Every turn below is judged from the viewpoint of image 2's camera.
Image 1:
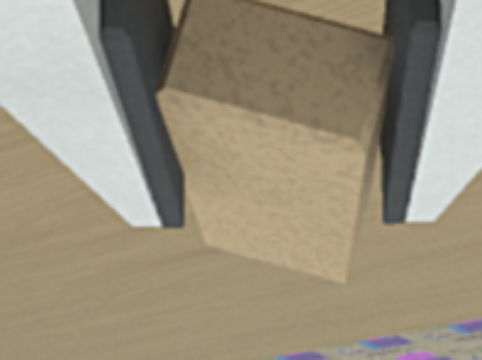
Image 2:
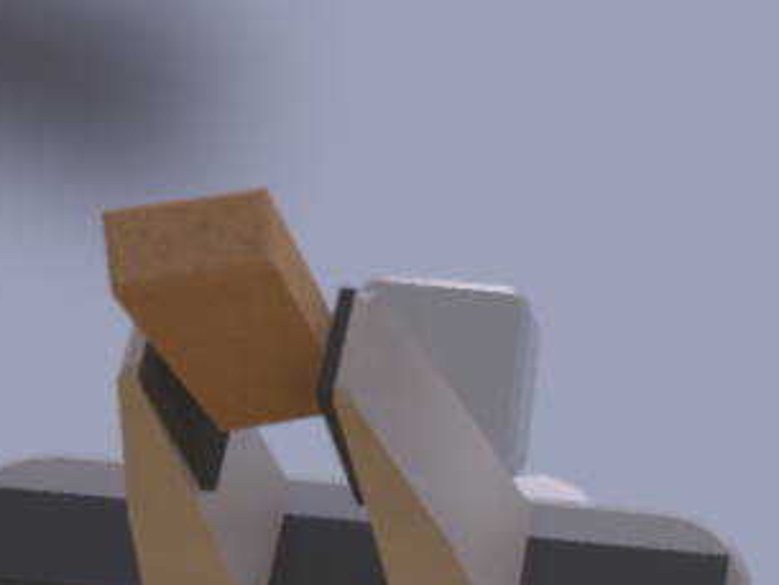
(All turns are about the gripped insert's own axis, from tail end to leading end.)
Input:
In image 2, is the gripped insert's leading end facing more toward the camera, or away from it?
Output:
toward

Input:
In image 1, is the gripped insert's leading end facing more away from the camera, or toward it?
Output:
away

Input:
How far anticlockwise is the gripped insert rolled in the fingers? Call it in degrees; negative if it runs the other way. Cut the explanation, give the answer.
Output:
+17
